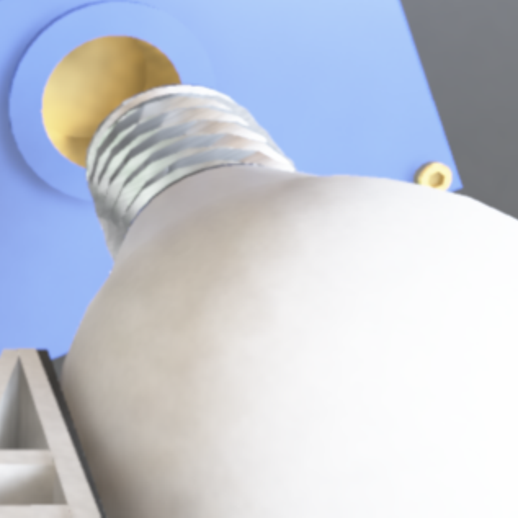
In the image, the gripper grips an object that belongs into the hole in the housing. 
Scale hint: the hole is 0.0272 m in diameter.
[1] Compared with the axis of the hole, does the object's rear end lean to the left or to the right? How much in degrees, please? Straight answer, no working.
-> left, 0.9 degrees
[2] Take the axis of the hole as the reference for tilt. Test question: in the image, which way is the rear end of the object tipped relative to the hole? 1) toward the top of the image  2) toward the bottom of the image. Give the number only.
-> 2
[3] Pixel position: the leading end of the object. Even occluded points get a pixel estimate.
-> (169, 159)
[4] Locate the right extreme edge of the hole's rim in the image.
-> (183, 105)
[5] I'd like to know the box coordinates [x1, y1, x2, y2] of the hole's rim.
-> [42, 34, 184, 172]
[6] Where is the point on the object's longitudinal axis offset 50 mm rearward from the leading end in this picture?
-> (314, 410)
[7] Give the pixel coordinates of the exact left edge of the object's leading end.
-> (90, 158)
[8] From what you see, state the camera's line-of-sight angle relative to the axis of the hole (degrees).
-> 18.7 degrees
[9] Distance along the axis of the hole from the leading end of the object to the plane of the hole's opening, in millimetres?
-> 36.2 mm
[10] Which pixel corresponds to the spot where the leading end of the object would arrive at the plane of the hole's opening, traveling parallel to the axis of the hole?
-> (112, 105)
